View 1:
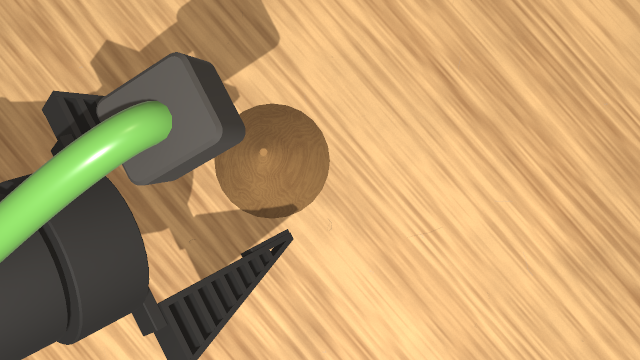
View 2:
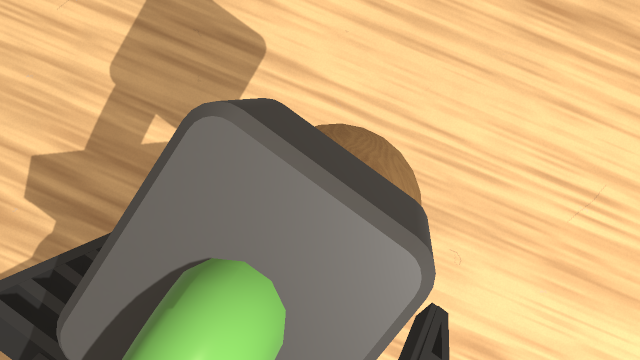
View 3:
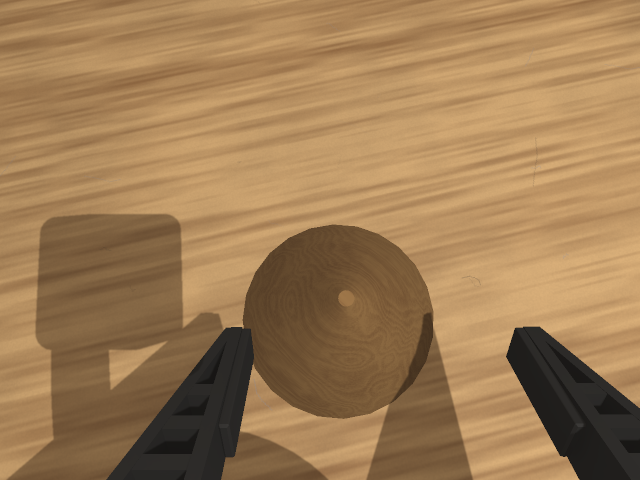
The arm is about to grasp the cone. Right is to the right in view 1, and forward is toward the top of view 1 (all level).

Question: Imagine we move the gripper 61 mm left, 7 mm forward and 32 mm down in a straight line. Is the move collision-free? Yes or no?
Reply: Yes
